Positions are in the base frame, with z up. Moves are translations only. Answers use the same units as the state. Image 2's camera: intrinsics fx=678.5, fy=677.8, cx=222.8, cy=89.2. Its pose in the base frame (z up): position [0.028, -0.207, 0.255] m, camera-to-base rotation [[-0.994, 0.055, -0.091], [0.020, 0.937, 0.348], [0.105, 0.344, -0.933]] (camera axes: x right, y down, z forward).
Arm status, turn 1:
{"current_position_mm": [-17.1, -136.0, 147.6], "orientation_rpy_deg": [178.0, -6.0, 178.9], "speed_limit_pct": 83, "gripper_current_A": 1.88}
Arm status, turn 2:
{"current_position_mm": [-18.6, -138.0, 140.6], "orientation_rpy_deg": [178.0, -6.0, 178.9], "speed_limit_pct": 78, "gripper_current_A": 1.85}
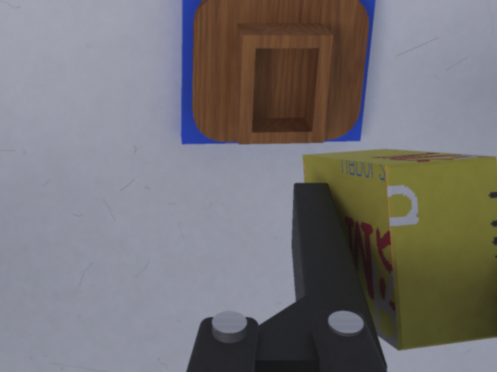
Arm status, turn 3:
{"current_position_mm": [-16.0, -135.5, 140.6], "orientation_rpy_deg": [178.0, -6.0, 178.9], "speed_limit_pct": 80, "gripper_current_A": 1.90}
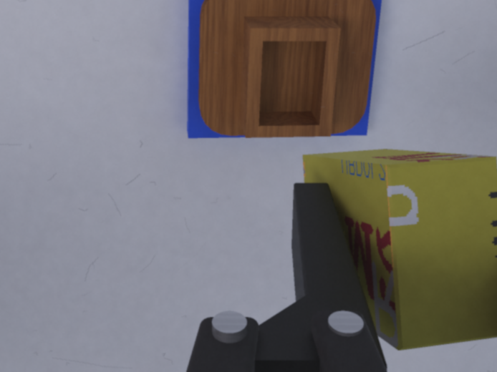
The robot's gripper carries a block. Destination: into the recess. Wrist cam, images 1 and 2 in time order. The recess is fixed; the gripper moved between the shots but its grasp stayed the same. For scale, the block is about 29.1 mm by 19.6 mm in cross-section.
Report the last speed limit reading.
80%
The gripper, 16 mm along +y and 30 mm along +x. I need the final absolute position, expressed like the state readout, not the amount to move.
[14.0, -119.5, 140.6]
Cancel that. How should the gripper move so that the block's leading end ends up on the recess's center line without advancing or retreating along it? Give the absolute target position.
[-22.6, -132.4, 140.6]
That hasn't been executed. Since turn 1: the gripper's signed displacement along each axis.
[1.1, 0.5, -7.0]
